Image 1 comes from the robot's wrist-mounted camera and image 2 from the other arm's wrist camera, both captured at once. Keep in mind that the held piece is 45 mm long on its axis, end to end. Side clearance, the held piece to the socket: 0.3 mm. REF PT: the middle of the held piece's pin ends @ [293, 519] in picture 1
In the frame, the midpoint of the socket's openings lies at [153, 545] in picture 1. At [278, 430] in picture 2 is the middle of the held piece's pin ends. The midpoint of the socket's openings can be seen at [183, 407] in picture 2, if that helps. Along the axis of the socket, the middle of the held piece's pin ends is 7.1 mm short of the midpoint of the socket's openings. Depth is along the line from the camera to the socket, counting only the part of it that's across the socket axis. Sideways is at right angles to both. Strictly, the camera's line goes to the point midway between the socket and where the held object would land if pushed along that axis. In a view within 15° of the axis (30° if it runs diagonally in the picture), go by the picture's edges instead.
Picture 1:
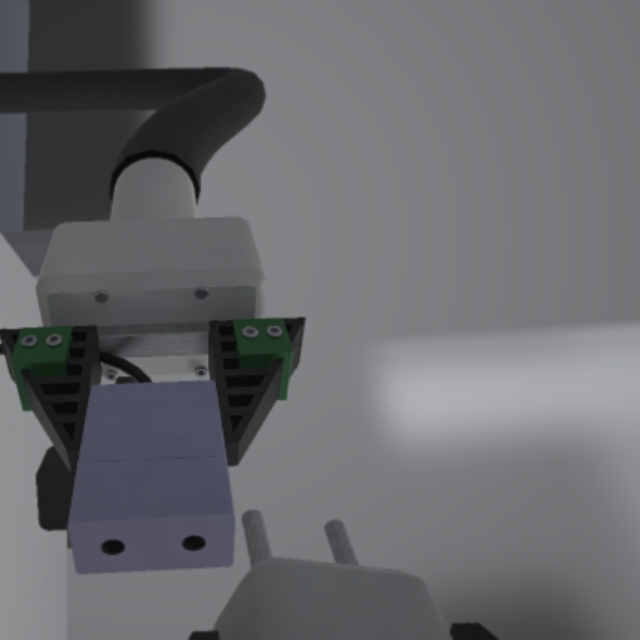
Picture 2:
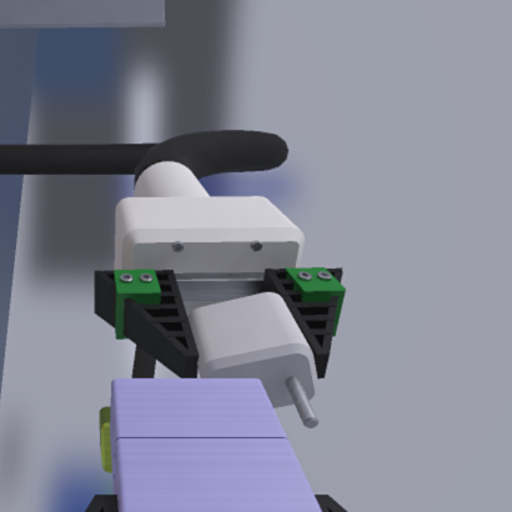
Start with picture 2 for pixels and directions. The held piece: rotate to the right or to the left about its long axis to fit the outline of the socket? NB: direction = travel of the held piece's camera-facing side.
right

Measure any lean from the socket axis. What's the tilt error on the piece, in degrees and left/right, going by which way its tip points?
3° left

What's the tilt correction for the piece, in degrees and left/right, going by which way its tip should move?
3° right

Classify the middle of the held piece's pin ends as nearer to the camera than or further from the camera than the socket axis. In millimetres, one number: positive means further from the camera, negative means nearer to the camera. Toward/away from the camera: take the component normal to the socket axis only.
26.4

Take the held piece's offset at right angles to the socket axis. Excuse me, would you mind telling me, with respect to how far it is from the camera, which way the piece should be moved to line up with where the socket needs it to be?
Nearer the camera

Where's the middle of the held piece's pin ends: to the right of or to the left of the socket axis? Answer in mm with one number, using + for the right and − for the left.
22.2

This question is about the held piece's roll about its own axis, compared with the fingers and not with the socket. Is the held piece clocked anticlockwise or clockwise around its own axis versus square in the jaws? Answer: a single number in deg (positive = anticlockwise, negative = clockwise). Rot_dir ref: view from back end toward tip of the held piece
-19

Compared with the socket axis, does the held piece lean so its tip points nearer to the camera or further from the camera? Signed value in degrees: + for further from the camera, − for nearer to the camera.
1

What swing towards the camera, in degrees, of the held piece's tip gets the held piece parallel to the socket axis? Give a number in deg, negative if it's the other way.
1
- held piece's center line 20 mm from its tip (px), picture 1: [324, 626]
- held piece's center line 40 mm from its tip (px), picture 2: [240, 331]
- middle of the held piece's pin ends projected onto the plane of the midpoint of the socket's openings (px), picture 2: [288, 453]
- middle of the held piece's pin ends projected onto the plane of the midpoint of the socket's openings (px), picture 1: [285, 490]
